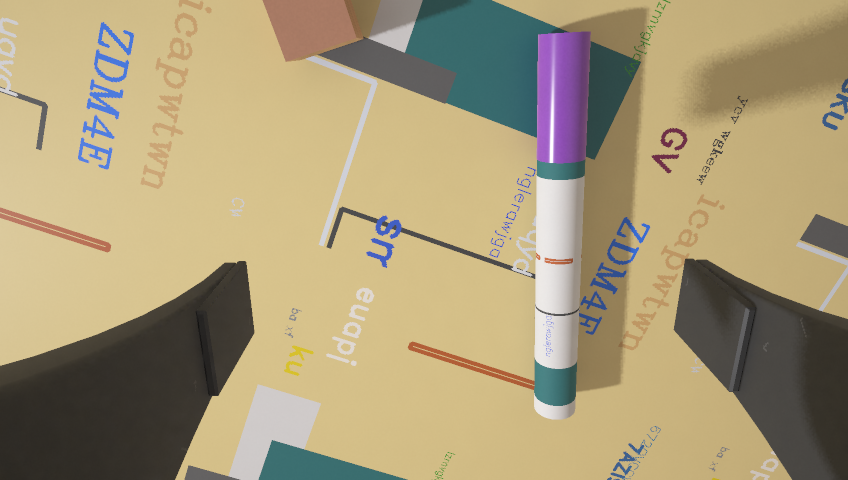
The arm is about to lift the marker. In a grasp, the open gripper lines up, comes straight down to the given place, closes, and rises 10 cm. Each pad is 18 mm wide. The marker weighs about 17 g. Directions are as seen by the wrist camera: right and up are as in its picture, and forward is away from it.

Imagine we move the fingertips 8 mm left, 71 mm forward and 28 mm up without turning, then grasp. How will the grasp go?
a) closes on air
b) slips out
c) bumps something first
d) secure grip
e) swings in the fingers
c
